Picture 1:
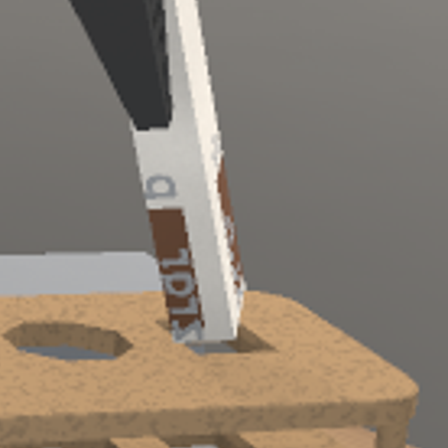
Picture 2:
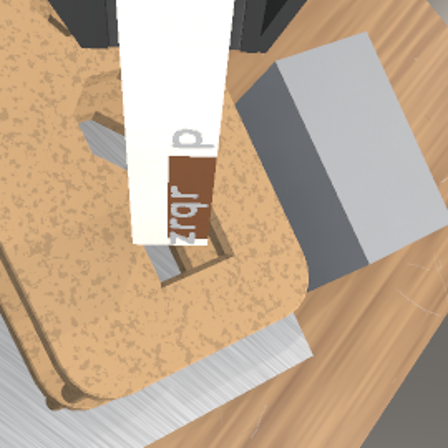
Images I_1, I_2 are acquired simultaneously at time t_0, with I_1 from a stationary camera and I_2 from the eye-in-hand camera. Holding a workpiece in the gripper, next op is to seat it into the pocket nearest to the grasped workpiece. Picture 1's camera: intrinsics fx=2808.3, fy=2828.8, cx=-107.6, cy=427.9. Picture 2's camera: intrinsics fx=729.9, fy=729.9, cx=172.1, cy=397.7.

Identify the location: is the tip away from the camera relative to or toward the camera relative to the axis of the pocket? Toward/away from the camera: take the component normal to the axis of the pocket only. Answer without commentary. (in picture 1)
toward
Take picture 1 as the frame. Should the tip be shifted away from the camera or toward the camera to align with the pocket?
away
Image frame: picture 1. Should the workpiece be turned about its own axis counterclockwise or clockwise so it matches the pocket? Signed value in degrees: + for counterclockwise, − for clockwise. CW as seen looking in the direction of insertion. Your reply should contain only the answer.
32
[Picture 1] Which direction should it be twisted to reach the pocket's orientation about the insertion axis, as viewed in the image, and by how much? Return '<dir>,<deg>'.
counterclockwise,32
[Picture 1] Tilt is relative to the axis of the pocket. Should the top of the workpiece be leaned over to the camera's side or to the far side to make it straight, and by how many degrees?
To the far side, 21 degrees.
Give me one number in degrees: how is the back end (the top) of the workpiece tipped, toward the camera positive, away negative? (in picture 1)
+21°
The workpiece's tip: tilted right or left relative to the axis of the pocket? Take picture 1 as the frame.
right
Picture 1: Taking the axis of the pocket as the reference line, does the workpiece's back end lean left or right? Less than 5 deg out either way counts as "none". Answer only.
left
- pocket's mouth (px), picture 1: [214, 335]
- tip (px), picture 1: [209, 315]
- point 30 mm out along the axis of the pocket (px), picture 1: [232, 165]
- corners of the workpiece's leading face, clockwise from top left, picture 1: [184, 291], [245, 287], [235, 341], [173, 344]
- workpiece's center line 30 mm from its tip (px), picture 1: [183, 169]
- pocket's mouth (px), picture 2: [183, 238]
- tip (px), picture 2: [170, 223]
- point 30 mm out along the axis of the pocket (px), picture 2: [251, 183]
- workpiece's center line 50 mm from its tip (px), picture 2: [174, 20]
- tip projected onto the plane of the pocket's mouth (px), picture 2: [161, 230]
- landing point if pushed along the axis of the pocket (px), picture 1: [206, 342]
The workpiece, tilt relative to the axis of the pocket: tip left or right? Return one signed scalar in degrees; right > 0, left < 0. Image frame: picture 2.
21
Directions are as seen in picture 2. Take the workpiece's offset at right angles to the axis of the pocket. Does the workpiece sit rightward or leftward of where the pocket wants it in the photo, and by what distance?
Leftward, 5 mm
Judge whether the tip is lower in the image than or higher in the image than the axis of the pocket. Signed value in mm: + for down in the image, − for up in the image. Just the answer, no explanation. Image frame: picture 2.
-1
